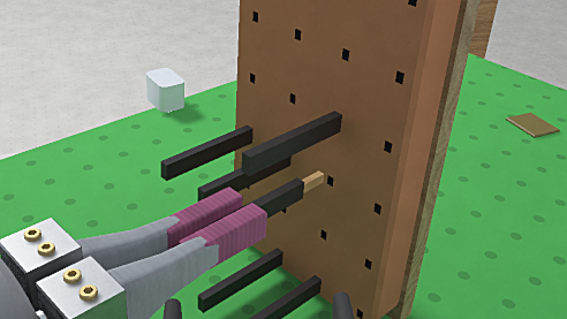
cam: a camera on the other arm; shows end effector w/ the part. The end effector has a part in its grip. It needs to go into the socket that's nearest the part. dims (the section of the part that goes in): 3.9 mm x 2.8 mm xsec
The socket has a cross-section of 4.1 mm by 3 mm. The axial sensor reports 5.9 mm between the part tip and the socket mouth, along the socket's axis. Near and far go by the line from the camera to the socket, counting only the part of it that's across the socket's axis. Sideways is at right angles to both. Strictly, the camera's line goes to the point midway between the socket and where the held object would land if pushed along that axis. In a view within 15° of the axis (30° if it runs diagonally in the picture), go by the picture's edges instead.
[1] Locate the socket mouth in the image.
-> (330, 181)
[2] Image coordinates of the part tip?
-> (321, 176)
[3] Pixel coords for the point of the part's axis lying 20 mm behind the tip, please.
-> (284, 196)
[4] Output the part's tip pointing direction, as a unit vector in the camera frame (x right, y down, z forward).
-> [0.73, -0.32, 0.61]
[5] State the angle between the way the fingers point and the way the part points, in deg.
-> 1
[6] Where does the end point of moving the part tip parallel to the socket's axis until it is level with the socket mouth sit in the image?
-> (331, 171)
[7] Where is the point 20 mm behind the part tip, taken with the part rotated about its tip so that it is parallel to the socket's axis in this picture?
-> (284, 196)
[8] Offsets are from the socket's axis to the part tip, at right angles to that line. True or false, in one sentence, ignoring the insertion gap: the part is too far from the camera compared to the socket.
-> False, it is not too far from the camera.
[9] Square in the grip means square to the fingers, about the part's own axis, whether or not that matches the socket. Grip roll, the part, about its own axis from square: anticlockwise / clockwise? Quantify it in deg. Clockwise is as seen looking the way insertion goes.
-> Hard to tell from this view: somewhere between 7 degrees clockwise and 35 degrees anticlockwise. A closer look or another angle would help.
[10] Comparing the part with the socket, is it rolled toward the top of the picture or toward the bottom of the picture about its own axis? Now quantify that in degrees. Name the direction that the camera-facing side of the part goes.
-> Can't tell exactly from this view: somewhere between 20 degrees up and 21 degrees down. I'd look again from closer, or from another side.
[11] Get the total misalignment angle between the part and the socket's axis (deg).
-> 1
